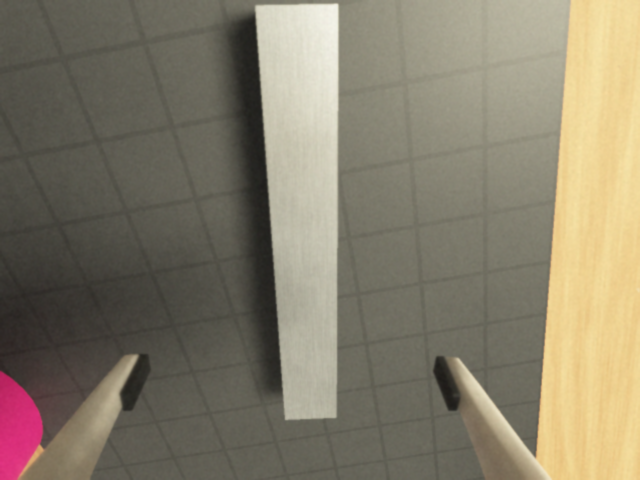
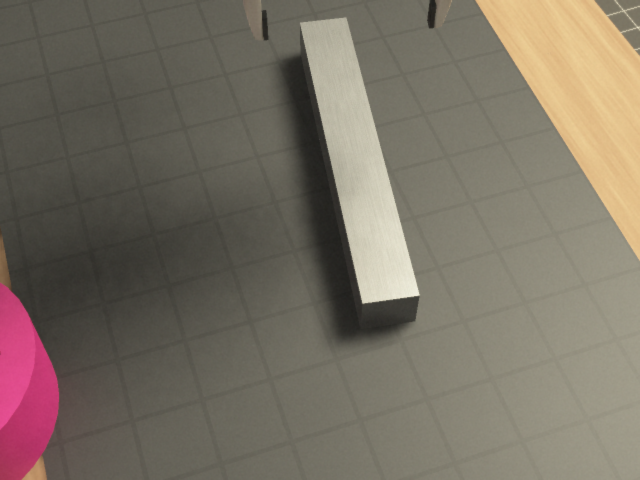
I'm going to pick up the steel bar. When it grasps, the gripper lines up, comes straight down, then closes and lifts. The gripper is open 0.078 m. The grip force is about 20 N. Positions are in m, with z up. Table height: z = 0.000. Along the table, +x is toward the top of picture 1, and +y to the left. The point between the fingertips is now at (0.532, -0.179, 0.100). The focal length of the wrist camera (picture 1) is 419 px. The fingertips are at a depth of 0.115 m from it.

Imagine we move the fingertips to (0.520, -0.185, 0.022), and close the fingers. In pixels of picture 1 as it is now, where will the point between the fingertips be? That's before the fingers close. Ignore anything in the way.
(310, 261)

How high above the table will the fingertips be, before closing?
0.022 m

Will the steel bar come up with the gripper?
Yes

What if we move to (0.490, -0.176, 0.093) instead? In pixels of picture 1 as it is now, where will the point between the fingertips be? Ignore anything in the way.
(289, 442)

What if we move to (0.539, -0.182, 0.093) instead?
(305, 324)

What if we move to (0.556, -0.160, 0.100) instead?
(215, 289)

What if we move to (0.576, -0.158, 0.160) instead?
(61, 441)

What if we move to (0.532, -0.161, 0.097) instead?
(230, 356)

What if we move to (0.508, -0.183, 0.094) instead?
(308, 407)

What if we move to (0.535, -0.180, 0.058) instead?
(299, 273)

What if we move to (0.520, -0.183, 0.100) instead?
(310, 393)
